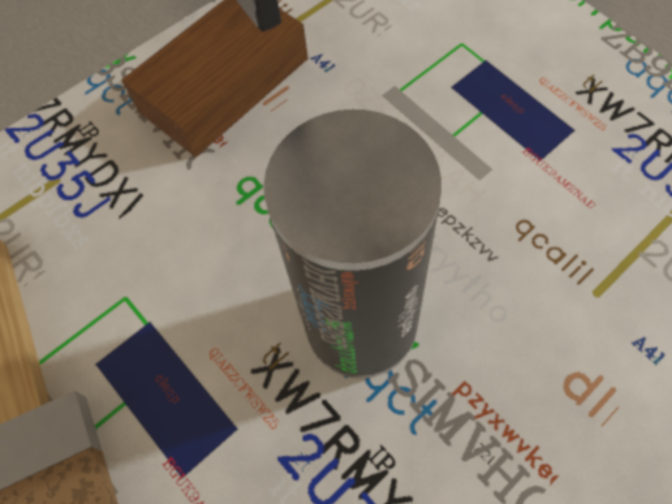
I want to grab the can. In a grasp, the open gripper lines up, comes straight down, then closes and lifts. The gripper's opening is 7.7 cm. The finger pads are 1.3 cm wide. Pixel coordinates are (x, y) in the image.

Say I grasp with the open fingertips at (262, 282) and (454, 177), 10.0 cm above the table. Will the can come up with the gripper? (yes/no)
yes
